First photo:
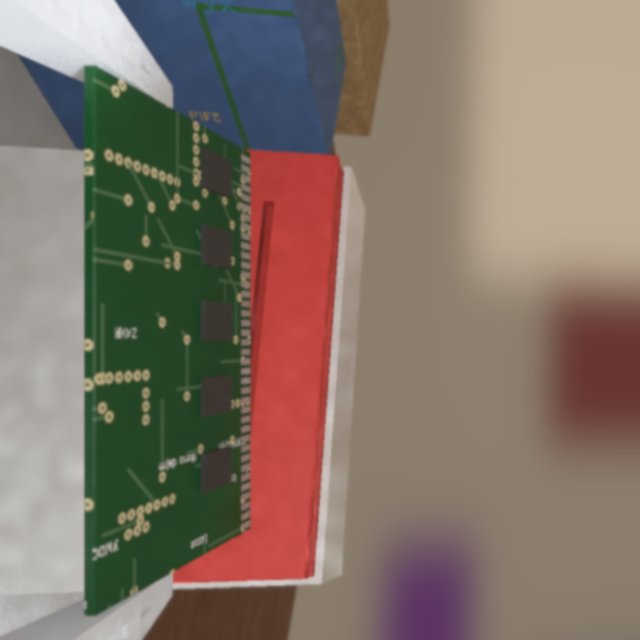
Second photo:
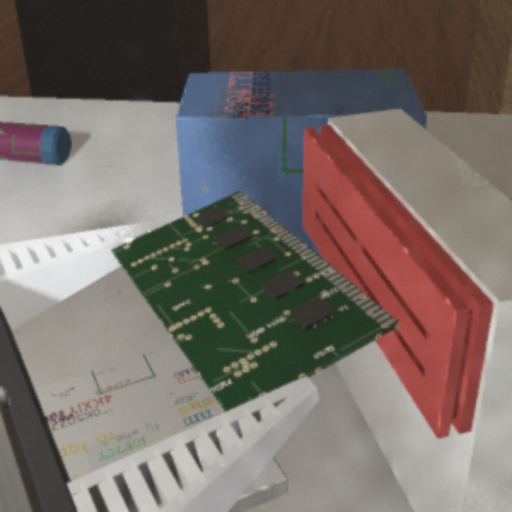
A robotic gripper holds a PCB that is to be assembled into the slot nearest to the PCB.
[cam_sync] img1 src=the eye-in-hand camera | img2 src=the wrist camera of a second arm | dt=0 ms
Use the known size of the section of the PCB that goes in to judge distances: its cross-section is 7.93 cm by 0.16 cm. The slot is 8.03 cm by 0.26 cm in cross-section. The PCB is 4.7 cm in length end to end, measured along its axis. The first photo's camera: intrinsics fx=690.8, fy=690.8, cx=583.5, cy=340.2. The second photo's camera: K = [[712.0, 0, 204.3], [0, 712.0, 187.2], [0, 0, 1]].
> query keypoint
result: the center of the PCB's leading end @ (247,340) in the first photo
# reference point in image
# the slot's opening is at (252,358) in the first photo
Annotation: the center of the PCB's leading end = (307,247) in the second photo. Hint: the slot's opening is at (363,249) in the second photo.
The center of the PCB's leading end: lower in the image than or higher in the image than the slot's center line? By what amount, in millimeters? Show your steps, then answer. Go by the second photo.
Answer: Leading end at (307,247), slot at (363,249)
Gap along the axis ≈ 16.8 mm
Pushed straight in, it lands at (363,238)
Its miss has a component of 10.2 px up in the image
Scale that way ≈ 3.49 px/mm
Offset = 10.2 / 3.49 = 2.9 mm
Answer: 2.9 mm higher

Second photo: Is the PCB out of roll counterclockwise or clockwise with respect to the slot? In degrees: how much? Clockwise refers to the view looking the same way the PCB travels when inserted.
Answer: 0 degrees

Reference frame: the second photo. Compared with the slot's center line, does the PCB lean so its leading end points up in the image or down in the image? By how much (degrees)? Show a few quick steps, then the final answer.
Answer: Leading end at (307,247)
30 mm back along its center line: (215,293)
If it were straight, that would be at (204,264)
The difference has a component of 30.5 px down in the image
At about 3.67 px/mm, that's 30.5 / 3.67 = 8.3 mm
Its tail end leans asin(8.3 / 30) = 16° that way, so its leading end points up in the image
Answer: 16 degrees up

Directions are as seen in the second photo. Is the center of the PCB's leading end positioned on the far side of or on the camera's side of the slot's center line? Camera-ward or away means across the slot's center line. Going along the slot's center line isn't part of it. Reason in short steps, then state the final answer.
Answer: The second photo: leading end at (307,247), slot at (363,249)
The first photo: leading end at (247,340), slot at (252,358)
Let g be the gap along the axis, d the offset away from the second photo's camera, and s the offset downward in the second photo
s ≈ -2.9 mm
In the second photo it looks 15.1 mm out along the axis: 0.94 g + 0.35 d = 15.1
In the first photo it looks 3.3 mm out along the axis: 0.35 g + 0.89 d + 0.28 s = 3.3
Solving: g = 16.8 mm, d = -2.0 mm
Answer: camera's side

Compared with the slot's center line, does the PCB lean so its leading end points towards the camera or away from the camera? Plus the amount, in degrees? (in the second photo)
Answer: 6 degrees away

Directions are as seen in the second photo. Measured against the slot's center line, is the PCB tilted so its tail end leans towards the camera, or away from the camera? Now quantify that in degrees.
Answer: 6 degrees towards
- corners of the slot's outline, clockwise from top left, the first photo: (263,203), (274,204), (241,533), (228,533)
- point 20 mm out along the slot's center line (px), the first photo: (224,336)
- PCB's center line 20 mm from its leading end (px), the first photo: (193,340)
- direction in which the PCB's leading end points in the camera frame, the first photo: [0.00, 0.00, 1.00]
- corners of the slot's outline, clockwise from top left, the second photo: (317,183), (427,331), (426,340), (317,190)
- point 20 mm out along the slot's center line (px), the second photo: (297,260)
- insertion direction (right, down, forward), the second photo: [0.98, -0.14, 0.15]
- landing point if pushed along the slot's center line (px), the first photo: (269,358)
